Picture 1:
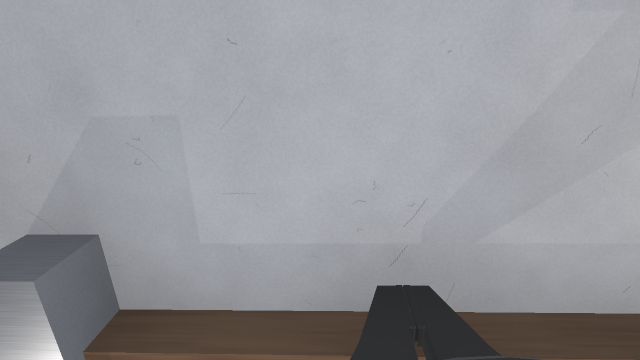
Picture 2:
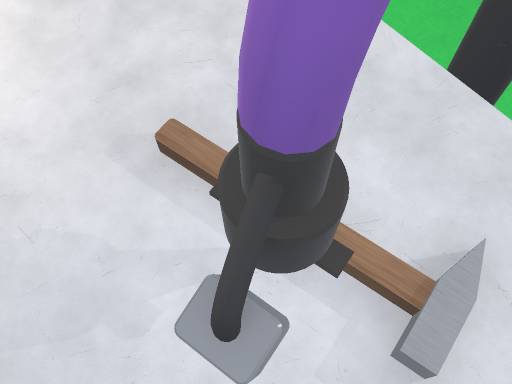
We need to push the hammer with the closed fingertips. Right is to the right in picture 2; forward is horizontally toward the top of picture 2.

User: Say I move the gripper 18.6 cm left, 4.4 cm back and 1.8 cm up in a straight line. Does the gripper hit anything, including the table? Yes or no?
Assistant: No
